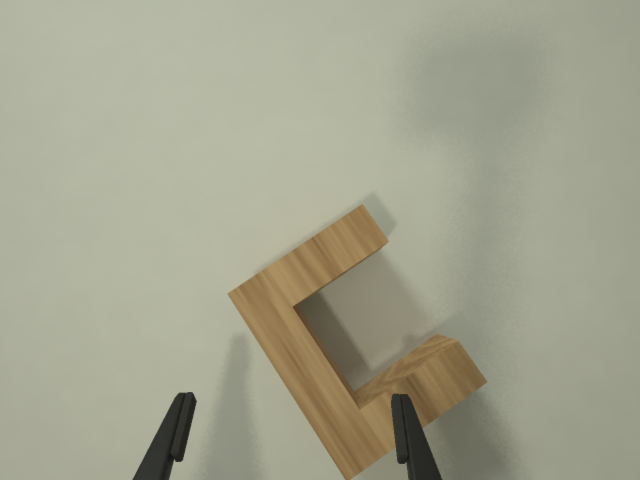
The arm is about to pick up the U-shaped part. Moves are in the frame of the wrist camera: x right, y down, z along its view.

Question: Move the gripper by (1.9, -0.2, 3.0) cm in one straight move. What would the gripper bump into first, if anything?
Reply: The U-shaped part
